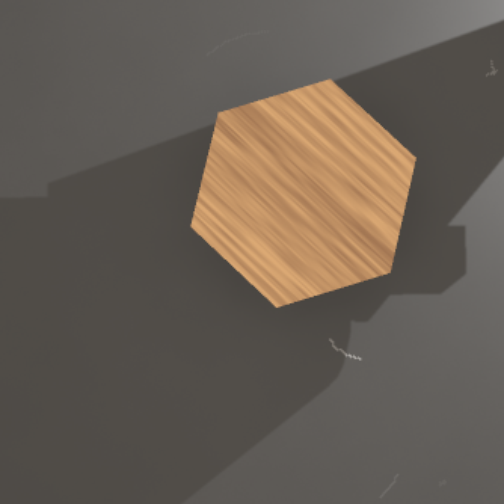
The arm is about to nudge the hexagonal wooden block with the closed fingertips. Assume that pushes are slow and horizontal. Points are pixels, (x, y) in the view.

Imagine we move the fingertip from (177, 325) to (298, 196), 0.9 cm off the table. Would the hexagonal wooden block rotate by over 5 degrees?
No.
